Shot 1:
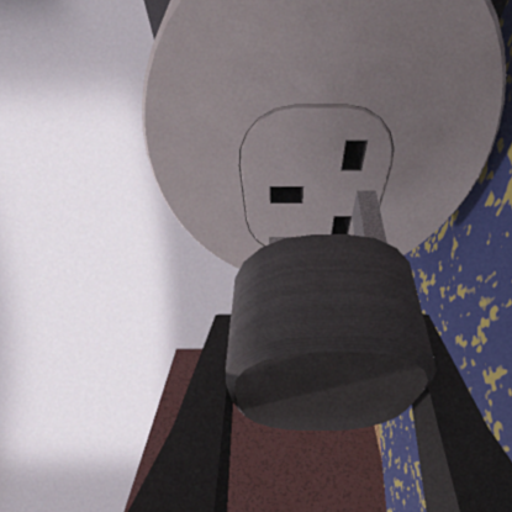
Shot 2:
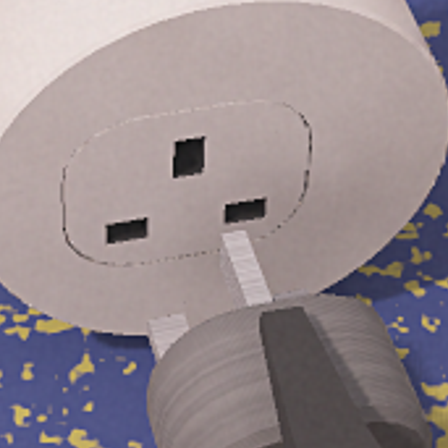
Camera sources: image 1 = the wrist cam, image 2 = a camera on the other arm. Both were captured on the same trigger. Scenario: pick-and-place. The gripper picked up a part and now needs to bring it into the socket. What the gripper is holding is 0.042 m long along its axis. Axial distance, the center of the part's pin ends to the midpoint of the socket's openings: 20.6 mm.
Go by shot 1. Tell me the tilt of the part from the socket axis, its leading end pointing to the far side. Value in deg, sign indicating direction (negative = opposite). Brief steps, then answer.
If it were straight, the part would be seen about 43° from end-on
It's seen about 42° from end-on
Its back end leans 43 - 42 = 1° to the near side, so its leading end points to the far side
So: 1
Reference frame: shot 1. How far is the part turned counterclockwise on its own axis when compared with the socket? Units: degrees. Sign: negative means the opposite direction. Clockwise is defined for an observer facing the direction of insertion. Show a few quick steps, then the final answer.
Across its leading end, its midline runs from (269, 242) to (362, 242)
Matched to the socket, that would run from (269, 242) to (362, 242)
So it's rolled about 0°
So: 0
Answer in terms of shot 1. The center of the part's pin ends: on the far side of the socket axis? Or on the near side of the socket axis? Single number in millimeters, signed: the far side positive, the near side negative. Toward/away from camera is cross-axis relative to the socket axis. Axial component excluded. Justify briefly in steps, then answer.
Shot 1: leading end at (315, 242), socket at (313, 195)
Shot 2: leading end at (229, 274), socket at (187, 186)
Let g be the gap along the axis, d the offset away from shot 1's camera, and s the offset to the right in shot 1
s ≈ -0.1 mm
In shot 1 it looks 10.6 mm out along the axis: 0.6 g + 0.8 d = 10.6
In shot 2 it looks 16.1 mm out along the axis: 0.77 g - 0.06 d + 0.63 s = 16.1
Solving: g = 20.8 mm, d = -2.4 mm
So: -2.4
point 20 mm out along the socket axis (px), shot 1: (316, 246)
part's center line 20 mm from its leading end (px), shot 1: (319, 306)
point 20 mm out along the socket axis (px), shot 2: (216, 274)
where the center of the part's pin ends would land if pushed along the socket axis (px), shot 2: (199, 182)
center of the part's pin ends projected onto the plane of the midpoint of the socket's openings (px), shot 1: (312, 188)
